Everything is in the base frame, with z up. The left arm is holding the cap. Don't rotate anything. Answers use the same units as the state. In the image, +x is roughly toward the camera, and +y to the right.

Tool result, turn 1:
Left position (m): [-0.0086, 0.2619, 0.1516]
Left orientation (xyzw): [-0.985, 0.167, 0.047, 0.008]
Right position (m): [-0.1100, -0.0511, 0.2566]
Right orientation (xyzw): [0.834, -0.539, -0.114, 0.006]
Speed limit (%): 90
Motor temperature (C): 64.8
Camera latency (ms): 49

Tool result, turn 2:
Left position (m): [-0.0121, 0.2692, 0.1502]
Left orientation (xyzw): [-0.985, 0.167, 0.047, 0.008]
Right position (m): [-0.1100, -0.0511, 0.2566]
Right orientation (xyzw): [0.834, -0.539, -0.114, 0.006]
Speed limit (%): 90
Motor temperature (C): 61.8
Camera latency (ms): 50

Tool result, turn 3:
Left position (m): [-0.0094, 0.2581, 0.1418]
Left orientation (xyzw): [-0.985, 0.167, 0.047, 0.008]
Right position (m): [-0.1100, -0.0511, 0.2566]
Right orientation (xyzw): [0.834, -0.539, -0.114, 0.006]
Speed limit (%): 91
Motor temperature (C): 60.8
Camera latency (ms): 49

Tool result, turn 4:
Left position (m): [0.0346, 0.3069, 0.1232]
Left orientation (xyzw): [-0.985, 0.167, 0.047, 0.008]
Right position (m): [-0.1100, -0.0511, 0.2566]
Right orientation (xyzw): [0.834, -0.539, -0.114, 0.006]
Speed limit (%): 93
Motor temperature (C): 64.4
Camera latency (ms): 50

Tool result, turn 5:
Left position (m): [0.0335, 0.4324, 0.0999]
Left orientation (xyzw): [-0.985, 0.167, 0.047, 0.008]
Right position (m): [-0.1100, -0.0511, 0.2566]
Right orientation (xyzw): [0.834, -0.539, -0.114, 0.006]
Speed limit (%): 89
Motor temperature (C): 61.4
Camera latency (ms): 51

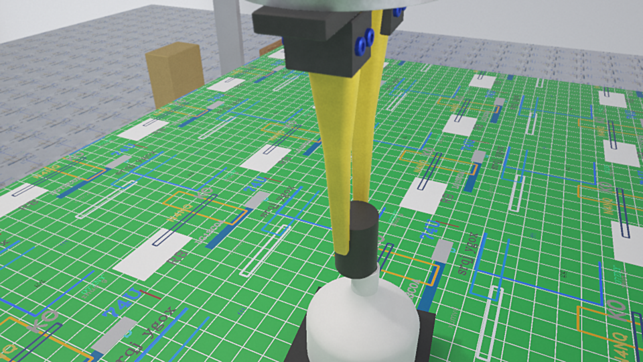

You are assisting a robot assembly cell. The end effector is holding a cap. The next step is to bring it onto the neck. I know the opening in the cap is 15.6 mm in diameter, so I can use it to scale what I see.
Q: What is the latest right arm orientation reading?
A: [0.834, -0.539, -0.114, 0.006]

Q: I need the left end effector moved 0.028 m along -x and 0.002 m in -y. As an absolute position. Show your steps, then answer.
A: Now at [0.0335, 0.4324, 0.0999]
Move by [-0.0280, -0.0020, 0.0000]
x: 0.0335 - 0.0280 = 0.0055
y: 0.4324 - 0.0020 = 0.4304
z: 0.0999 + 0.0000 = 0.0999
Final answer: [0.0055, 0.4304, 0.0999]

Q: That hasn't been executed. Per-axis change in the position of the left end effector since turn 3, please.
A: [0.0429, 0.1743, -0.0419]

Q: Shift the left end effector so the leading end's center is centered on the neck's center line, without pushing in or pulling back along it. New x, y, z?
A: [0.0336, 0.4373, 0.0999]
